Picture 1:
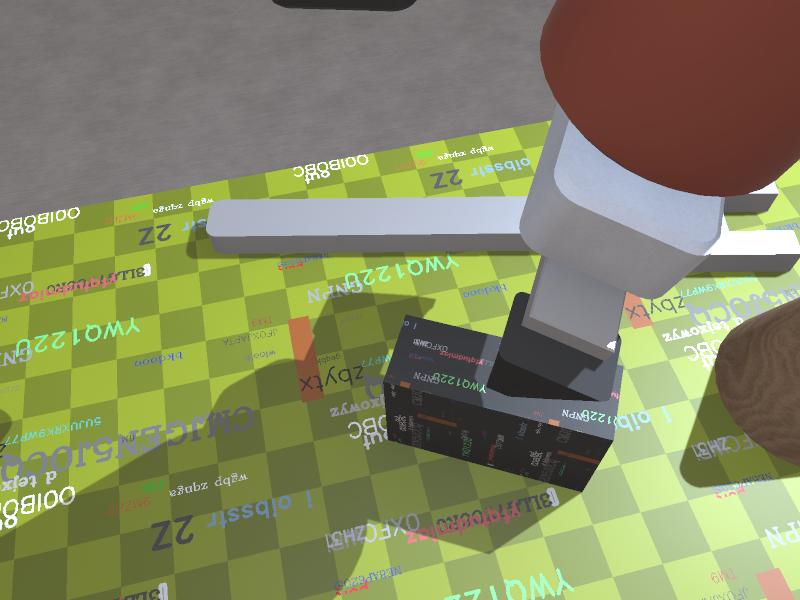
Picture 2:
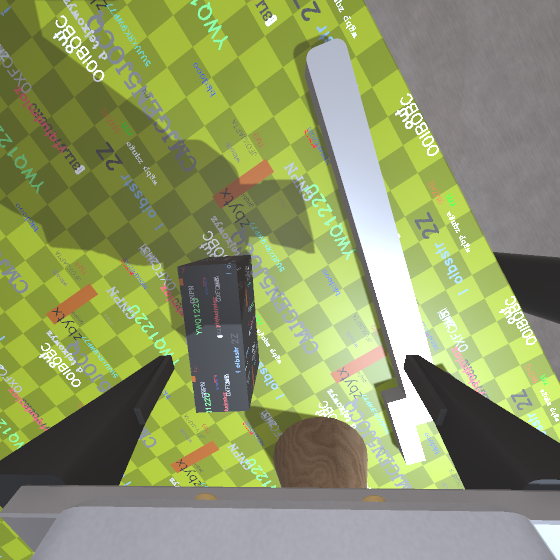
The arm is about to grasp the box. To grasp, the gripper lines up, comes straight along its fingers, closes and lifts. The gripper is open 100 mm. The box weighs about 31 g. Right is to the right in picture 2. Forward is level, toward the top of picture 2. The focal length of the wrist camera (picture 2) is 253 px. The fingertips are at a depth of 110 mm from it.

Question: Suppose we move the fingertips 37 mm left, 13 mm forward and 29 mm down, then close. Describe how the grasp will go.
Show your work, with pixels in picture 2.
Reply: Open fingertips: (127, 311) and (311, 310)
Their height above the table: 44 mm
Way in: clear.
The fingers overlap it by 10 mm from their tips.
Width at the pads: 28 mm
Once gripped, the pads press on it head-on.
Weight: about 31 g
Center of mass: (226, 324)
The pads can hold that.
Answer: It's held firmly, and lifts cleanly.
